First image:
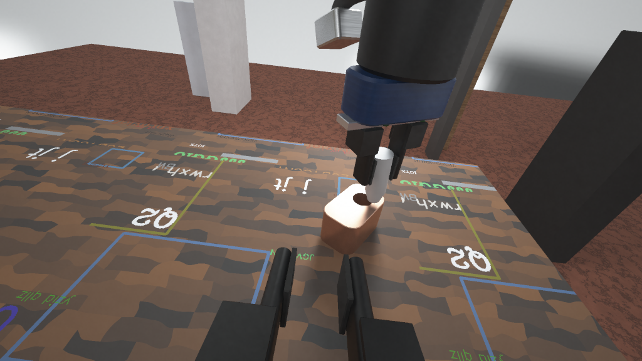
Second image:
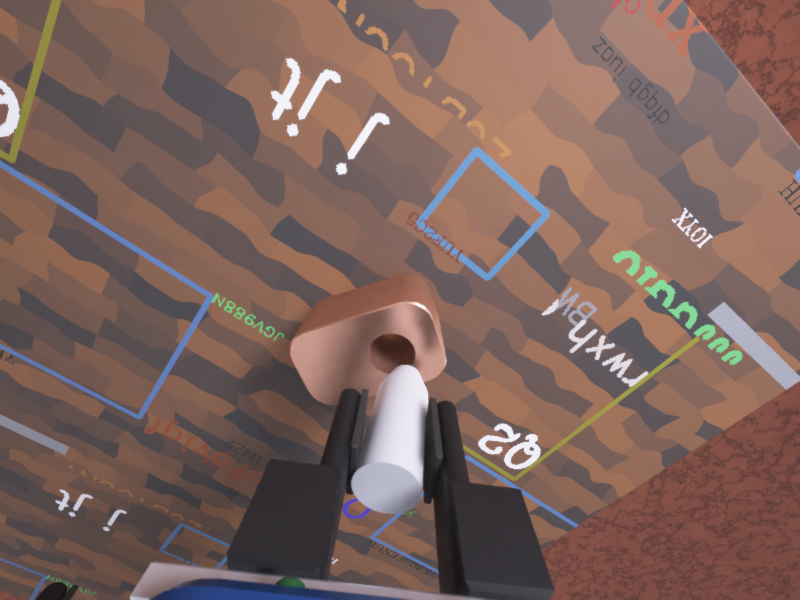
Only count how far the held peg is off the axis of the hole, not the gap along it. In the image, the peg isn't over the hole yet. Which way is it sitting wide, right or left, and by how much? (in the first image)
Right, 10 mm
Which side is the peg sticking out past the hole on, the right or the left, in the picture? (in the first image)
right
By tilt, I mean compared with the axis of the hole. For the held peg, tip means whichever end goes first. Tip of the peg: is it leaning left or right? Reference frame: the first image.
Right.
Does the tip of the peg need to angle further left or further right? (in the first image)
Further left
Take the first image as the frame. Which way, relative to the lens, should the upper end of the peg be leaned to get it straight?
Away from the lens
